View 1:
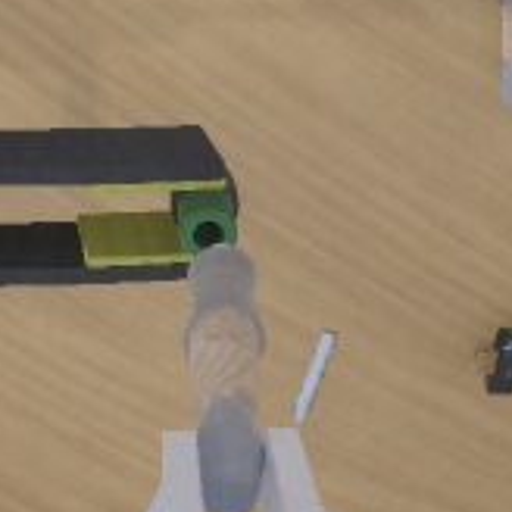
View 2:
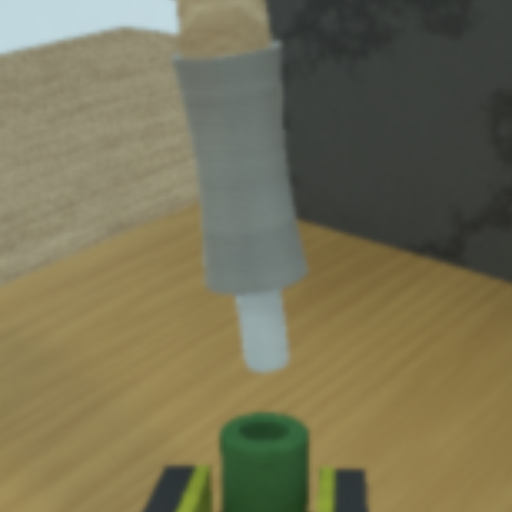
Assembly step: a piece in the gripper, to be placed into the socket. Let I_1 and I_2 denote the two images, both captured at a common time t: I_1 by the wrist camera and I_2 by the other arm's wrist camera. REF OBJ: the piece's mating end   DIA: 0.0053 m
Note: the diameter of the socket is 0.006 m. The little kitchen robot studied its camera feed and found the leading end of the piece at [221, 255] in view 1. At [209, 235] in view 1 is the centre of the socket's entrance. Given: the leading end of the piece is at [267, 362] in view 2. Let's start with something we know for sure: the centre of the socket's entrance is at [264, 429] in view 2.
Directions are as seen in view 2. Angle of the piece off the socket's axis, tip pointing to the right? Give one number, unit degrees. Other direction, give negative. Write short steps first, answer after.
Tip at [267, 362]
30 mm back along its center line: [234, 116]
If it were straight, that would be at [269, 112]
The difference has a component of 34.5 px to the left
At about 9.06 px/mm, that's 34.5 / 9.06 = 3.8 mm
Its tail end leans asin(3.8 / 30) = 7° that way, so its tip points to the right
Answer: 7

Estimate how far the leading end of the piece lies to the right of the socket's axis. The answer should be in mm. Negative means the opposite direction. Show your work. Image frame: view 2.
Tip at [267, 362], socket at [264, 429]
Gap along the axis ≈ 8.1 mm
Pushed straight in, it lands at [267, 423]
Its miss has a component of 3.0 px to the right
Scale that way ≈ 8.17 px/mm
Offset = 3.0 / 8.17 = 0.4 mm
Answer: 0.4

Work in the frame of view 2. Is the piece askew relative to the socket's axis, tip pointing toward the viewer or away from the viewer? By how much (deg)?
away, 3 deg

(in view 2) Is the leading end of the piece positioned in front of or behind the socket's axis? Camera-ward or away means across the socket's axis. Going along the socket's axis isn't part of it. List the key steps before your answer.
View 2: tip at [267, 362], socket at [264, 429]
View 1: tip at [221, 255], socket at [209, 235]
Let g be the gap along the axis, d the offset away from view 2's camera, and s the offset to the right in view 2
s ≈ 0.4 mm
In view 2 it looks 8.0 mm out along the axis: 0.9 g + 0.43 d = 8.0
In view 1 it looks 1.8 mm across the axis (right is positive): 1.0 d - 0.08 s = 1.8
Solving: g = 8.0 mm, d = 1.8 mm
Answer: behind
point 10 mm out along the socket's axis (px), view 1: [212, 259]
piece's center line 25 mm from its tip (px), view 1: [223, 308]
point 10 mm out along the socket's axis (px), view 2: [264, 352]
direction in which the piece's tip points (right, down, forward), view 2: [0.10, 0.89, 0.44]
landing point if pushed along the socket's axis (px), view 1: [218, 236]
